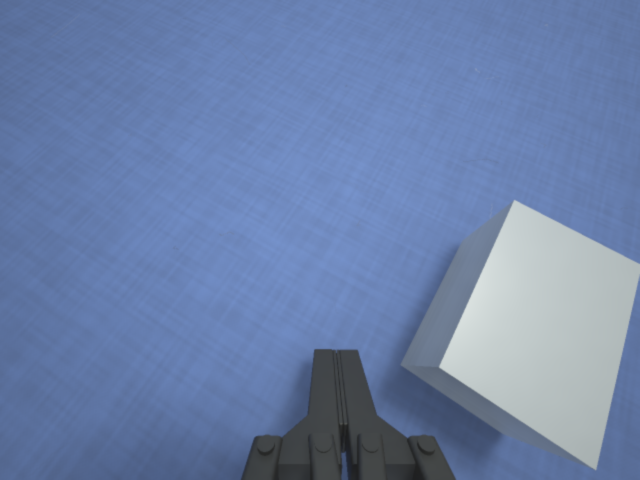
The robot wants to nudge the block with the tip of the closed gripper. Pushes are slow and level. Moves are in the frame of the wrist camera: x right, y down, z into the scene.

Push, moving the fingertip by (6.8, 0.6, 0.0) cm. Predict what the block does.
It slides, and turns counterclockwise by about 35° (seen from above).
